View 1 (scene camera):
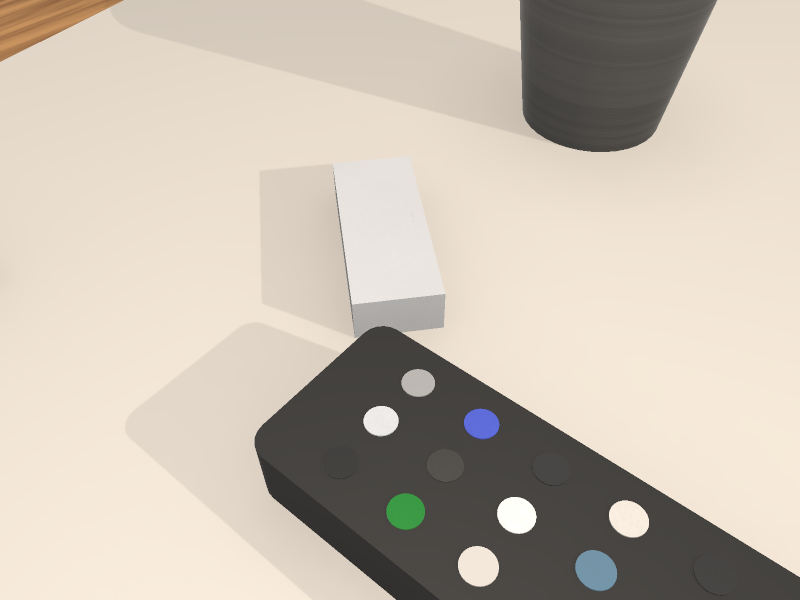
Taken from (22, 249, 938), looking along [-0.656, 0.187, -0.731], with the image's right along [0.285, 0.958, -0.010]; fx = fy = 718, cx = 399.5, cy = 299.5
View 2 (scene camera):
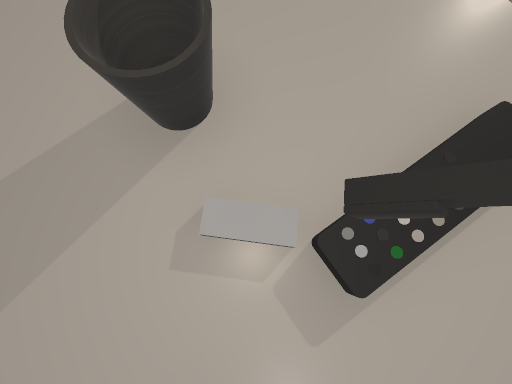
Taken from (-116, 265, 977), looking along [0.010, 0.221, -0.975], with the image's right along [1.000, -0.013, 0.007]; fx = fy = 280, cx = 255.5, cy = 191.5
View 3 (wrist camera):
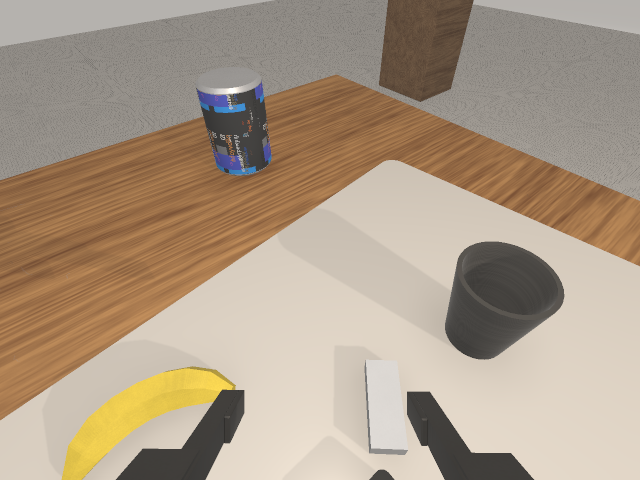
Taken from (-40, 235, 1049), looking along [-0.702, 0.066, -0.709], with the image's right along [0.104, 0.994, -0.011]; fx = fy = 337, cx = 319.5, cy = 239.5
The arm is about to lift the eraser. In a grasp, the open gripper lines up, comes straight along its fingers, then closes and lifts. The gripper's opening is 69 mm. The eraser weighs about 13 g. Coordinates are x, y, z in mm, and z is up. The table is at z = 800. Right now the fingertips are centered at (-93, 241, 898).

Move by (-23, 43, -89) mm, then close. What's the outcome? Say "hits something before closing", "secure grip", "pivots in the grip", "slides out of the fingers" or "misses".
secure grip
